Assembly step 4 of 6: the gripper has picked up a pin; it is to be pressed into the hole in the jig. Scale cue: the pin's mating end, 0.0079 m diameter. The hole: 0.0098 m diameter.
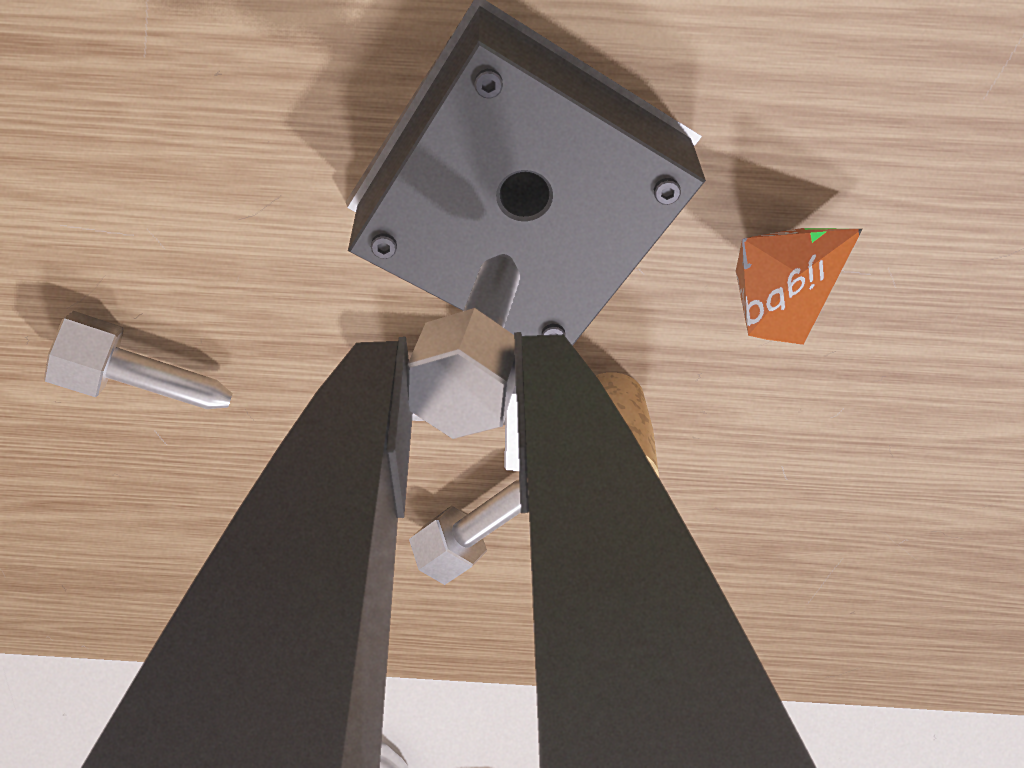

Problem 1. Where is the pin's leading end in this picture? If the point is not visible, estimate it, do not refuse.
[504, 262]
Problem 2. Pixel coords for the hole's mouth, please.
[524, 196]
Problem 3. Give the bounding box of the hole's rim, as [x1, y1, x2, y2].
[499, 173, 549, 218]
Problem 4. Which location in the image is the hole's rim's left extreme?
[499, 197]
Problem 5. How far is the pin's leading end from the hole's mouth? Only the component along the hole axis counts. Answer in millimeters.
9 mm
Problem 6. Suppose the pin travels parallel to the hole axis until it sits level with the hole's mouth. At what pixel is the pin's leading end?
[503, 239]
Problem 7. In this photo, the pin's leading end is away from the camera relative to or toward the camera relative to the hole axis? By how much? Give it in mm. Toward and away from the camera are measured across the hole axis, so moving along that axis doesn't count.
away, 9 mm
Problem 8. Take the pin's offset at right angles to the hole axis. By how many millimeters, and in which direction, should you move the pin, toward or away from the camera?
9 mm toward the camera
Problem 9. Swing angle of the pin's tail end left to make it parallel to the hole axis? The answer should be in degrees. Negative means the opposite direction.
-11.3
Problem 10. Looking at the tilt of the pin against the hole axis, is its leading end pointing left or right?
right
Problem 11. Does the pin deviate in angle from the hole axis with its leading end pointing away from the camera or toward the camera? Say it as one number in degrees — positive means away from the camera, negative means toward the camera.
-0.5
